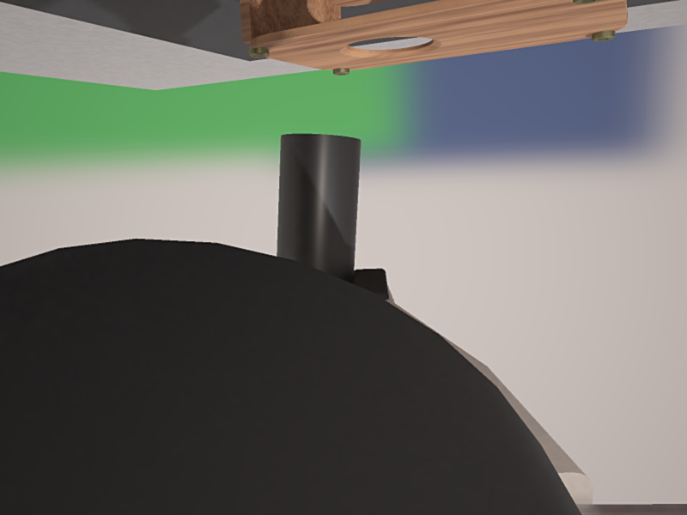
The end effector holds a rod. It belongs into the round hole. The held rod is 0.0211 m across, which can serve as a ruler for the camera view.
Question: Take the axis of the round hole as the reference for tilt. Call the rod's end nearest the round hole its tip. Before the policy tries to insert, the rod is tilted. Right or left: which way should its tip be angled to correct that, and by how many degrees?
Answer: Left, 5 degrees

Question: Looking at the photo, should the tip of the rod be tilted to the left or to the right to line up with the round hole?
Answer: To the left.

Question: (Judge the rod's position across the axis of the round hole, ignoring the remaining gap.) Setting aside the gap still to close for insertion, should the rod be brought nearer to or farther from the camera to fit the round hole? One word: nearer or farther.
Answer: farther

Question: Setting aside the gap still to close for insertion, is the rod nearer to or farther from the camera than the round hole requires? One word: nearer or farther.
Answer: nearer

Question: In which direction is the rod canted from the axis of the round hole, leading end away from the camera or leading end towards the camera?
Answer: away

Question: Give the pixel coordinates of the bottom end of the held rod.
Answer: (321, 138)

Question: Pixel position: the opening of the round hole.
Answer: (389, 48)

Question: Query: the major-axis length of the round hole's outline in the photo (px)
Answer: 87 px

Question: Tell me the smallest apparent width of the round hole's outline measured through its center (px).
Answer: 17 px

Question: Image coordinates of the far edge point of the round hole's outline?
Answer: (387, 56)

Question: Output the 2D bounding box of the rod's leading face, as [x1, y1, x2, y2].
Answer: [280, 133, 361, 142]

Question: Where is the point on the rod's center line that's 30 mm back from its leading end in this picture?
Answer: (316, 251)

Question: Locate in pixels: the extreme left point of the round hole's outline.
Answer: (346, 50)

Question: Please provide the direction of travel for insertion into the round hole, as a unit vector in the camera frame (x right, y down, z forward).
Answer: [-0.04, -0.98, -0.20]

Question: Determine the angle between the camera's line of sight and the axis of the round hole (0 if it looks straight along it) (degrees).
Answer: 79°

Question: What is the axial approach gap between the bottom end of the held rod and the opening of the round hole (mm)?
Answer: 23.4 mm

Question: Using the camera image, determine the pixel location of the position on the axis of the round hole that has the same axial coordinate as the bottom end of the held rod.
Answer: (392, 136)

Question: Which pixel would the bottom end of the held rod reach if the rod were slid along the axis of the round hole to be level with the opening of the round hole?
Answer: (316, 43)
